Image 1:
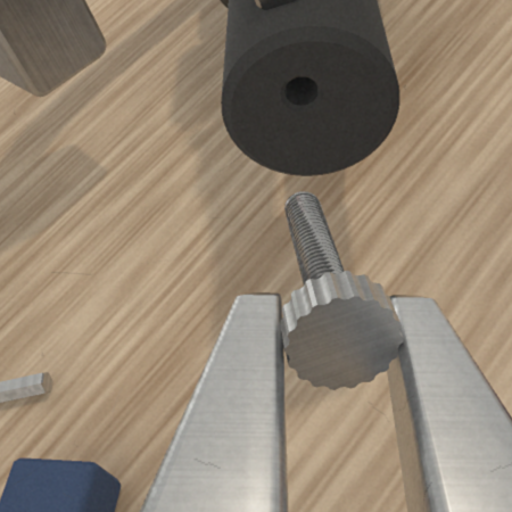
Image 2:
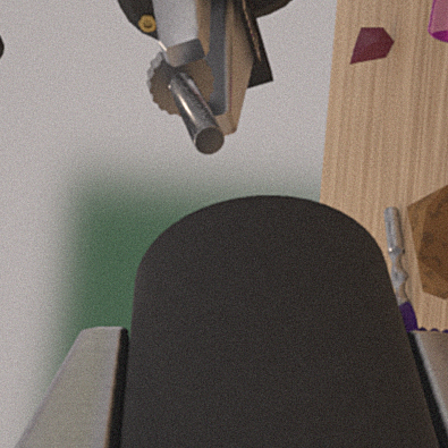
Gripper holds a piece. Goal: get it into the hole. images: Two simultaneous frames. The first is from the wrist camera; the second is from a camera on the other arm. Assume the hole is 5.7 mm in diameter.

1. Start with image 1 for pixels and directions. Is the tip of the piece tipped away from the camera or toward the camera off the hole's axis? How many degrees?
Away, 12.5 degrees
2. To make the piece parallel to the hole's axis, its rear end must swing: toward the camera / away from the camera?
Away
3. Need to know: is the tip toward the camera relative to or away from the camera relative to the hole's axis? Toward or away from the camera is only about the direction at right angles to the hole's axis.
Toward
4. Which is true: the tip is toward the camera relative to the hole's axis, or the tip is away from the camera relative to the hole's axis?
Toward
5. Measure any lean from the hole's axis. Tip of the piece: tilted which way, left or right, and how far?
6.8° to the left
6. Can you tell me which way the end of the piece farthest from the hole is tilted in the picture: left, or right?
Right
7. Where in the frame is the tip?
(302, 206)
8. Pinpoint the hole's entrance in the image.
(301, 93)
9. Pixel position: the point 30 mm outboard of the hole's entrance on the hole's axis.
(310, 216)
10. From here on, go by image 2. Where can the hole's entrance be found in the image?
(225, 281)
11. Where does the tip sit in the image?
(209, 140)
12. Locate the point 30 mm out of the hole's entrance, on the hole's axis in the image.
(219, 142)
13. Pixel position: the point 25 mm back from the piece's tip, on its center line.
(181, 83)
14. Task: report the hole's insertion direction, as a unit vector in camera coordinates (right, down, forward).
[0.01, 0.69, -0.73]
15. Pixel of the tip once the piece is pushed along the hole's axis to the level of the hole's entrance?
(213, 276)
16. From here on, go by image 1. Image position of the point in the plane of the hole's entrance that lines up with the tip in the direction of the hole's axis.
(294, 87)
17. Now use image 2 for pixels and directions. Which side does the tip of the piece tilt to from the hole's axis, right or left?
Right
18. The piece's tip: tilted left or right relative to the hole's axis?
Right
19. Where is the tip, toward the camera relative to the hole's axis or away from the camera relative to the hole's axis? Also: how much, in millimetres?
Toward, 1 mm
